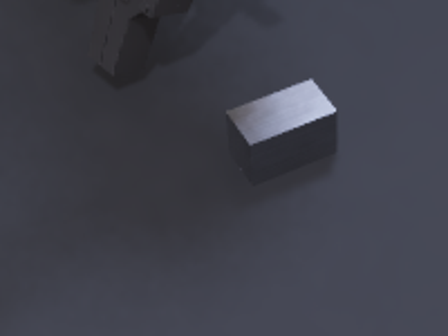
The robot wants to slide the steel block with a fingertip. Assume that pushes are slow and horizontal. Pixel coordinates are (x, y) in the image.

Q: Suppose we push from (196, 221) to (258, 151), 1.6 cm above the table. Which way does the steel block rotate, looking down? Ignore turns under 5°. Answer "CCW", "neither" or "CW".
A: neither
